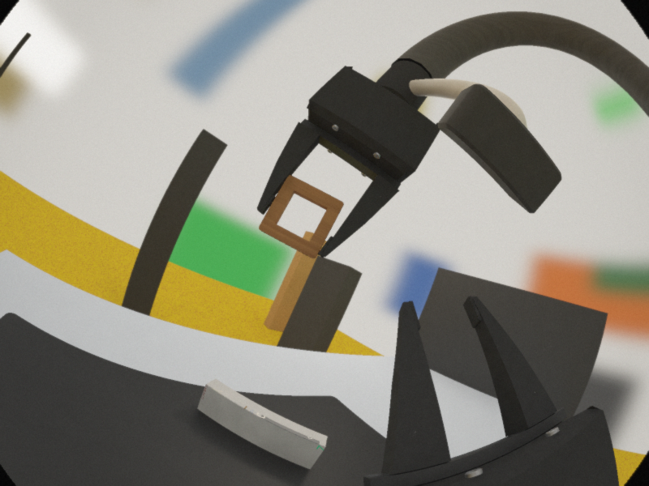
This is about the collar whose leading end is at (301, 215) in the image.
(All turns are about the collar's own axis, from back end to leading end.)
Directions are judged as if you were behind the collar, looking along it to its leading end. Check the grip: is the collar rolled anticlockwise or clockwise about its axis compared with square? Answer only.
Clockwise
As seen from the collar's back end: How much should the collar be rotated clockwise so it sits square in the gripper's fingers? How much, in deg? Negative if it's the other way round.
-7.7
